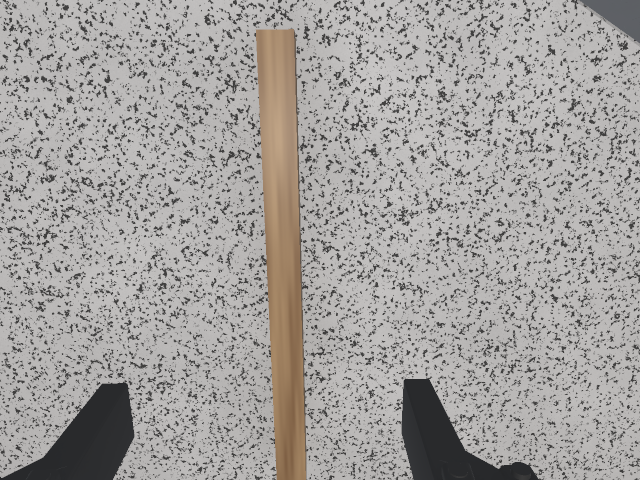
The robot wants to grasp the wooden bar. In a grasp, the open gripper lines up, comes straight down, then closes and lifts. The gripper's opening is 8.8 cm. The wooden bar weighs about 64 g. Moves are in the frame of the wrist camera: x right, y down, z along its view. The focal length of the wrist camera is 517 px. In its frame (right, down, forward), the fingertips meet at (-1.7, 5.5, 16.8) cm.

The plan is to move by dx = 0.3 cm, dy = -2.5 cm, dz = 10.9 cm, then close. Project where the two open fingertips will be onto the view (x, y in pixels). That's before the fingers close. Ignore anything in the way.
(211, 297) and (375, 295)

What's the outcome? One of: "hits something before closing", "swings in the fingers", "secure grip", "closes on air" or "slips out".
secure grip
